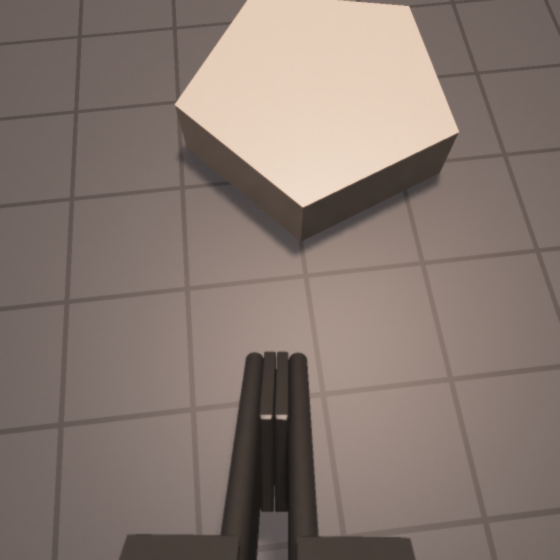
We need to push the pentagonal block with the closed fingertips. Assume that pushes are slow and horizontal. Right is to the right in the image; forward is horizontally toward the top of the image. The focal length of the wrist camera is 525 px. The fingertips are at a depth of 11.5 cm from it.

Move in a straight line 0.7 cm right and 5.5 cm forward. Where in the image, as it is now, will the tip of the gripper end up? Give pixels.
[304, 183]

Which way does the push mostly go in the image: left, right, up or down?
up

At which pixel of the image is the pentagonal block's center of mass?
[317, 105]

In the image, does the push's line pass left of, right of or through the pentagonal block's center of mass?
Through it

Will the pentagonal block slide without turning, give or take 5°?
Yes.

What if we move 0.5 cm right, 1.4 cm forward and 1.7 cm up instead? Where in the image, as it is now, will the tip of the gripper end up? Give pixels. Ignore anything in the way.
[300, 309]
